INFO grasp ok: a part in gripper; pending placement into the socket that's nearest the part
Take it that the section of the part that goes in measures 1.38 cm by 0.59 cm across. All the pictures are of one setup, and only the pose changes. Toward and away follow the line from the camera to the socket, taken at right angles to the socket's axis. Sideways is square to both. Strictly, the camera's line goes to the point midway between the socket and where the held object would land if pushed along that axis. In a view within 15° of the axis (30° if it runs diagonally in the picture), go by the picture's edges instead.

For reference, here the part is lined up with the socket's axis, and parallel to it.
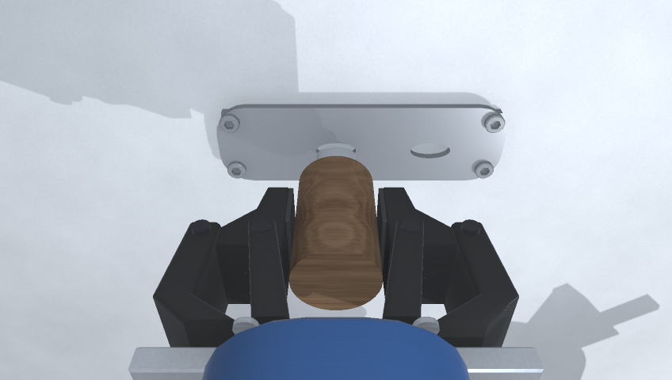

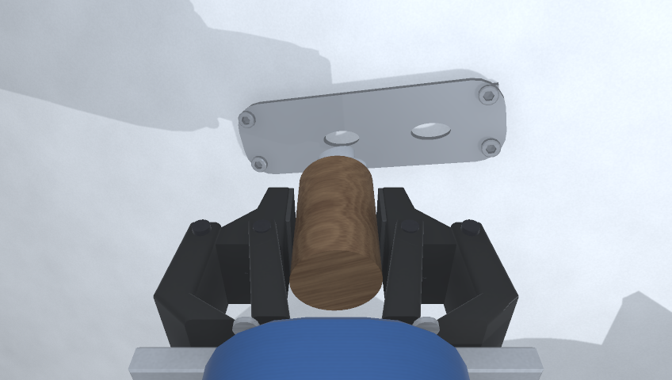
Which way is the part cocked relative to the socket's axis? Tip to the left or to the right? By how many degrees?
16 deg left
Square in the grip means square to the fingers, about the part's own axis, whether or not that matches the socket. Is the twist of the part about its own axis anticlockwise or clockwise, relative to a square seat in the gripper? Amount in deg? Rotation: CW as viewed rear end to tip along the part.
19 deg anticlockwise
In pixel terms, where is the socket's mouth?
[341, 138]

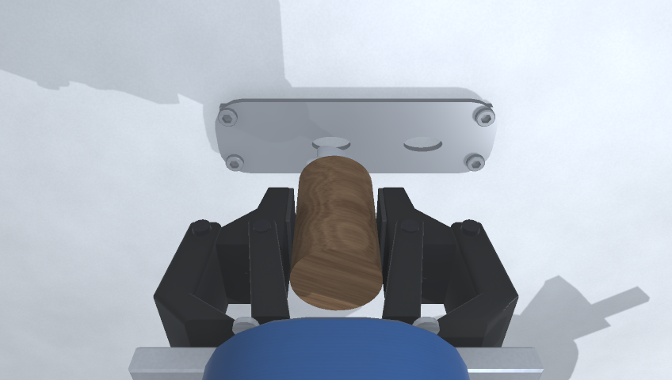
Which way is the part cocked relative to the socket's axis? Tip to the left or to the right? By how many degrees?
0 deg
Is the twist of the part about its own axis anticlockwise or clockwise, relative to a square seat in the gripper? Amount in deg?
23 deg clockwise
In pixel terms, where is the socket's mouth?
[331, 144]
